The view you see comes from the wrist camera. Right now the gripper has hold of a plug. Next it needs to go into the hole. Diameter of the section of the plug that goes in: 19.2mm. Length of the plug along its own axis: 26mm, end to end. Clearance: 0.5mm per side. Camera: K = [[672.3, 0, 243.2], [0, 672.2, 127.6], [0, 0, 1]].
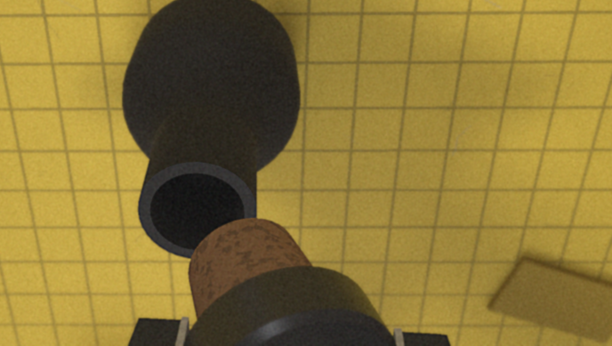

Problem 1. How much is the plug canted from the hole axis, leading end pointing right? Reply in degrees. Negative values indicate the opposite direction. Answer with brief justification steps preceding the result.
Leading end at [242, 264]
10 mm back along its center line: [262, 309]
If it were straight, that would be at [241, 311]
The difference has a component of 20.6 px right
At about 7.07 px/mm, that's 20.6 / 7.07 = 2.9 mm
Its back end leans asin(2.9 / 10) = 17° that way, so its leading end points left
Answer: -17
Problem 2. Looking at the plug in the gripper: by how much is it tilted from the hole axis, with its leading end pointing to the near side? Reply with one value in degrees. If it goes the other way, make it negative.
-2
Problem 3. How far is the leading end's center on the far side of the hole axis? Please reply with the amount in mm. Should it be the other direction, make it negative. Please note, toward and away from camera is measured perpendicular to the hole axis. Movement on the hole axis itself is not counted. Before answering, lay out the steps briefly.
Leading end at [242, 264], hole at [197, 212]
Gap along the axis ≈ 35.6 mm
Pushed straight in, it lands at [245, 146]
Its miss has a component of 69.5 px to the near side
Scale that way ≈ 4.05 px/mm
Offset = 69.5 / 4.05 = 17.2 mm
Answer: -17.2
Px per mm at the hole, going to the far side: 3.8
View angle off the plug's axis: 43°
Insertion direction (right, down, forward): [0.01, -0.48, 0.88]
